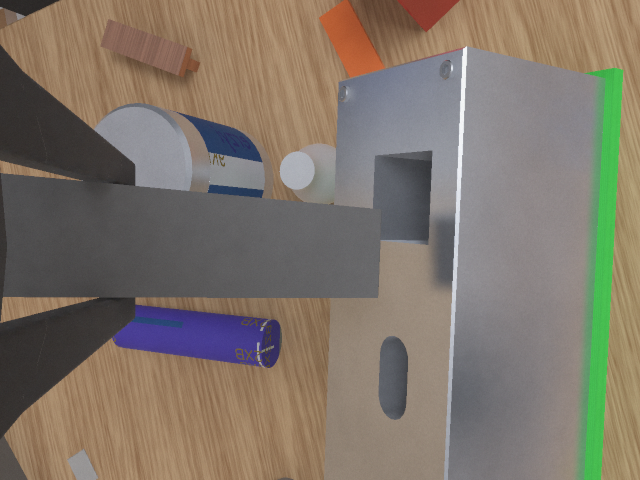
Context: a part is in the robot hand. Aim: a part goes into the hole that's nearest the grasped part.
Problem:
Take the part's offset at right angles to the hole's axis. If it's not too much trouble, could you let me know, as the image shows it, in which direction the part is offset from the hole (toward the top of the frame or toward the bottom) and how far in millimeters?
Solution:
Toward the bottom of the frame, 16.1 mm
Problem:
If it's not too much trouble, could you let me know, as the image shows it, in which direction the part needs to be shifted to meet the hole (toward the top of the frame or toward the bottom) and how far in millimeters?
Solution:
Toward the top of the frame, 16.1 mm
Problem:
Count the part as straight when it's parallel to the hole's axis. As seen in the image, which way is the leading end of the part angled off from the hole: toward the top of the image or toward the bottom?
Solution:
bottom
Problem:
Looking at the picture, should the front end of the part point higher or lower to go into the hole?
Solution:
higher
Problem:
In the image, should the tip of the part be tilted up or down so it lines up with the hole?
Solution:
up
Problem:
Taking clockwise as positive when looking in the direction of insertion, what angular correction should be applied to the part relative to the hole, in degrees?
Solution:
3°
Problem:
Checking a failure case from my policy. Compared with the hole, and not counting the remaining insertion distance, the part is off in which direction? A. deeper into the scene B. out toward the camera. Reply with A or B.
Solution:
B
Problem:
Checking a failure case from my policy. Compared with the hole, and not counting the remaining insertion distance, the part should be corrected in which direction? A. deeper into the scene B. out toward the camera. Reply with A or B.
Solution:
A
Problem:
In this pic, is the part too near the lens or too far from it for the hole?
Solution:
Too near
